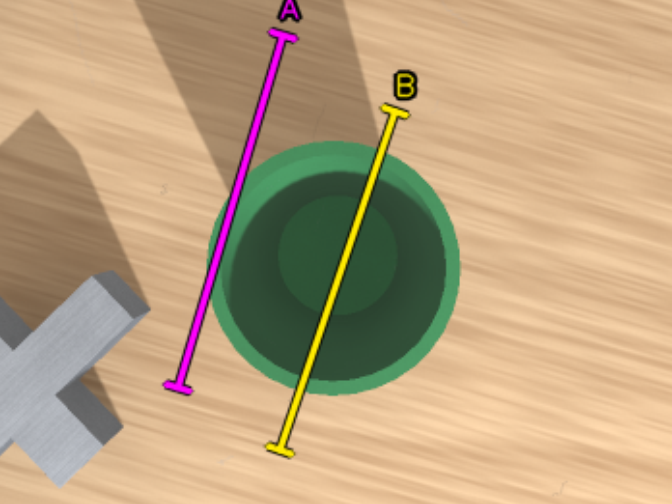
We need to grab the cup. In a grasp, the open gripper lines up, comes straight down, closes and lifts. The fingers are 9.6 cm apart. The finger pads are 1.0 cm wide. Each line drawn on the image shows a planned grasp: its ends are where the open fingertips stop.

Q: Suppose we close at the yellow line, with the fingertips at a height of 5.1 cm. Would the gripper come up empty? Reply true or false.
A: false
